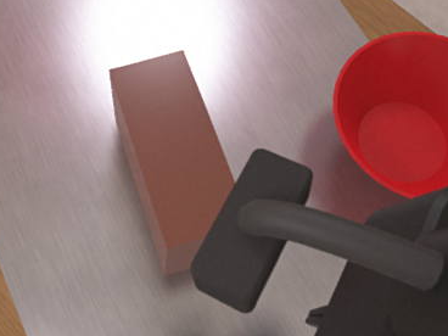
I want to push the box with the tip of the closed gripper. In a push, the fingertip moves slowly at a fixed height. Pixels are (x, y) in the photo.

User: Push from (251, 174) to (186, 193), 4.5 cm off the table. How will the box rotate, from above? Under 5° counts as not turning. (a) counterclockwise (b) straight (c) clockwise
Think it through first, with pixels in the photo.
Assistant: In the photo, it goes mostly left.
The center of mass is at (174, 165).
The push's line passes below the center of mass.
Pushing left, below the center of mass, turns it clockwise.
Answer: c
